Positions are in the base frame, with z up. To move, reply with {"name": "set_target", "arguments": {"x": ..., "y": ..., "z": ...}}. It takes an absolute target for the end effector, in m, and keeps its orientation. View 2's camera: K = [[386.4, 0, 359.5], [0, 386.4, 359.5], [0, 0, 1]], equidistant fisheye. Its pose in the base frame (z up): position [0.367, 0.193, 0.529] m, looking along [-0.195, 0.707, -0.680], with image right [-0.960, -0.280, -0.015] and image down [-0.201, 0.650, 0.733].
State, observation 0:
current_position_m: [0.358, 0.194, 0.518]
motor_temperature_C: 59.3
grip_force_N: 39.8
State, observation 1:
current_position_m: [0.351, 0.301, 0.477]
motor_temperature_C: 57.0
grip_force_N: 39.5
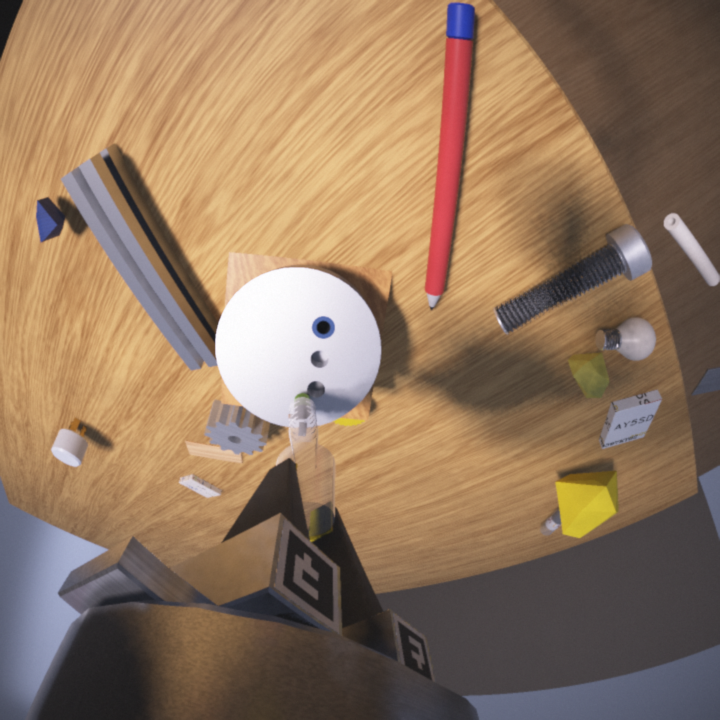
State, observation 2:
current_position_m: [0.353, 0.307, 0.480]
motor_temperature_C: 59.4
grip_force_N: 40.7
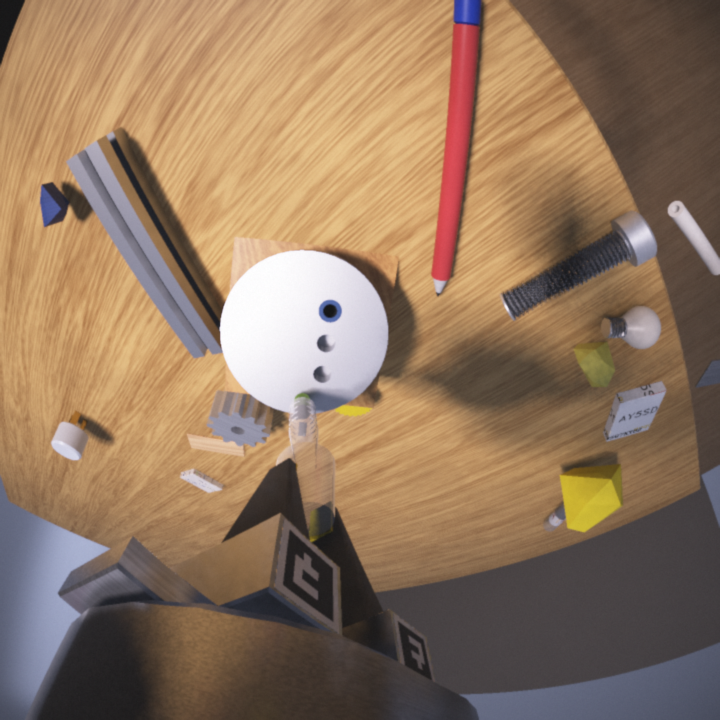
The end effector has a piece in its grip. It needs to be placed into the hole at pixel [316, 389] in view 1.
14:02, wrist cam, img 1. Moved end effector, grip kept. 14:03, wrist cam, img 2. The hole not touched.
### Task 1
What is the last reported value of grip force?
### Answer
40.7 N
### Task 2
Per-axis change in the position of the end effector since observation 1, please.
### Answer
[0.002, 0.006, 0.003]
